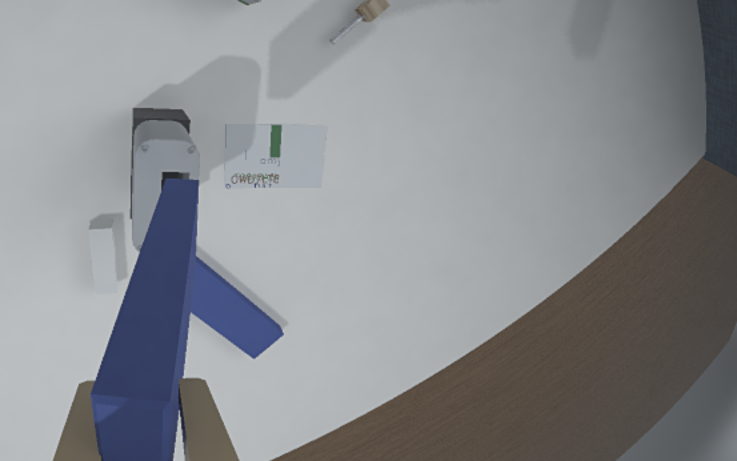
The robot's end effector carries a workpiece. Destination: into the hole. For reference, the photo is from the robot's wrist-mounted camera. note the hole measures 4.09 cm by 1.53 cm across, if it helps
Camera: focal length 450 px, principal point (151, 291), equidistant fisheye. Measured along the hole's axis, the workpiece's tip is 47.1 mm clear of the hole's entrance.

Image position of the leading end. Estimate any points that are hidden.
(181, 220)

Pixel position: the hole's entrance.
(173, 206)

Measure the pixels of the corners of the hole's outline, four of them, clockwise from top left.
(162, 171), (189, 172), (184, 239), (158, 238)

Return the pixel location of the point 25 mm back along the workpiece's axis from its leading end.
(177, 242)

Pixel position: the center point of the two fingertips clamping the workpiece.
(142, 385)

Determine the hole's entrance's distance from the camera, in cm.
25.6 cm

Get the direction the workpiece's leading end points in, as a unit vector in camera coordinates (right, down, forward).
[0.13, -0.51, 0.85]

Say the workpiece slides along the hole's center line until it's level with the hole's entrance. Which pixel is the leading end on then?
(173, 187)

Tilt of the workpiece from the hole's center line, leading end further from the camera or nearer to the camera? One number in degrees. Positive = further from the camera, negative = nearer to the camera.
3

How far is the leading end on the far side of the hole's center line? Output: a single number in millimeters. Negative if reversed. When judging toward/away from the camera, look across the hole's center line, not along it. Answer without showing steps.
-11.0

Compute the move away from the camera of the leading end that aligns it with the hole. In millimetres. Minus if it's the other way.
11.0

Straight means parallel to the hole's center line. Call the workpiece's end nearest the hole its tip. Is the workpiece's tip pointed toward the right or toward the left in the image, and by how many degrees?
Toward the right, 9°

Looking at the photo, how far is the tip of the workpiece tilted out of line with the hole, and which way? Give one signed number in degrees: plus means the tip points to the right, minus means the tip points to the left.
9°
